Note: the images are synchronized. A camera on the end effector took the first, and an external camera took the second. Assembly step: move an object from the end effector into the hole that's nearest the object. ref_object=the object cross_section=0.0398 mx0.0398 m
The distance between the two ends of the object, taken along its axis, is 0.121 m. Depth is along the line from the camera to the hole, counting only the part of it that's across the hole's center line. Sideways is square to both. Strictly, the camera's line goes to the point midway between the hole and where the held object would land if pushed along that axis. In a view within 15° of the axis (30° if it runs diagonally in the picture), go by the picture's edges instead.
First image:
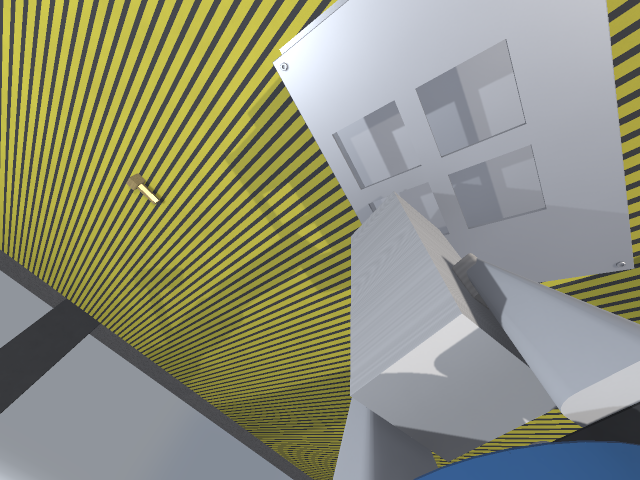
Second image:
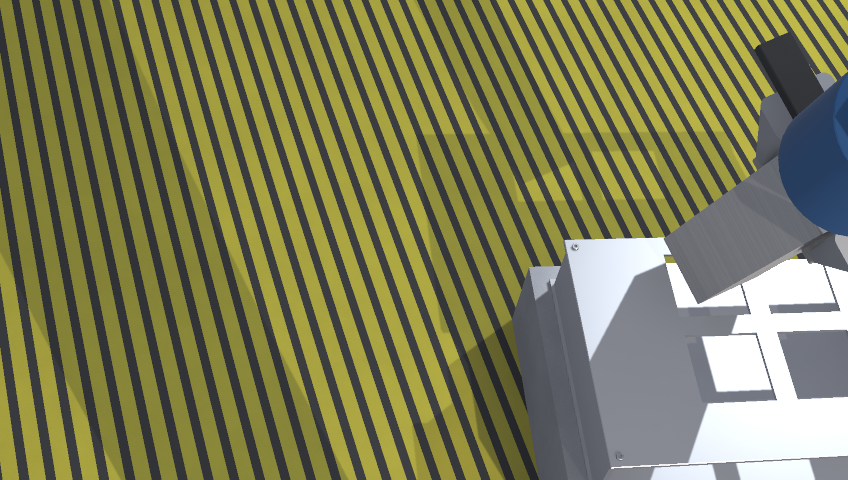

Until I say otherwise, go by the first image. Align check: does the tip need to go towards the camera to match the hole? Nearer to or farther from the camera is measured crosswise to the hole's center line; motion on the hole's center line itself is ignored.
yes
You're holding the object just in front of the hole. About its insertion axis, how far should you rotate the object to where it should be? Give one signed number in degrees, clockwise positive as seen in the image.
+23°
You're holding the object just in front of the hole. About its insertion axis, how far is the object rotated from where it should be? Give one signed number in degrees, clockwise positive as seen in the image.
-23°
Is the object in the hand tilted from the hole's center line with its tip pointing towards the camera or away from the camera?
away
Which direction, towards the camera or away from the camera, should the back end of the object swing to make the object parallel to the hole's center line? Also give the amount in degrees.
away, 14°
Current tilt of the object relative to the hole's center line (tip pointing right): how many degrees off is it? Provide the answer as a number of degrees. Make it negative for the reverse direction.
-12
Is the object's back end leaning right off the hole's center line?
yes
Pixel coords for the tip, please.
(394, 232)
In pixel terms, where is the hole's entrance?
(408, 218)
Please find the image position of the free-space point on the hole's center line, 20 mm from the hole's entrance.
(405, 235)
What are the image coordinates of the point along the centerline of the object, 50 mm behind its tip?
(407, 270)
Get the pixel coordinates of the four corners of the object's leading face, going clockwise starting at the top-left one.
(393, 190), (439, 229), (394, 270), (351, 235)
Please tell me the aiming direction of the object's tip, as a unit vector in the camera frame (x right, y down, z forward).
[0.12, -0.40, 0.91]
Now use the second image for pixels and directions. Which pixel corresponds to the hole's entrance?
(706, 284)
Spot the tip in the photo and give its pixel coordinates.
(709, 258)
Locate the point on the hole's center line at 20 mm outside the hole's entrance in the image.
(718, 263)
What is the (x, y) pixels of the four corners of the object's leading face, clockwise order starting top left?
(663, 238), (721, 213), (755, 277), (697, 304)
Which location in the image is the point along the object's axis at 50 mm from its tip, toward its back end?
(754, 229)
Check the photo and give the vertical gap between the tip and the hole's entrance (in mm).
12.8 mm
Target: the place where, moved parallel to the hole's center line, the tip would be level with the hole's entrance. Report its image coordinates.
(702, 271)
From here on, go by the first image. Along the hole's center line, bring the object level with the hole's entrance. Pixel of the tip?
(396, 222)
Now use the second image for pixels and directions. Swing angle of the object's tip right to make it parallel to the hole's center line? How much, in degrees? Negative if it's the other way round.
15
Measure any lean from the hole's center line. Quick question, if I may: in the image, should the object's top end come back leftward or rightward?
It should come back 15° leftward.
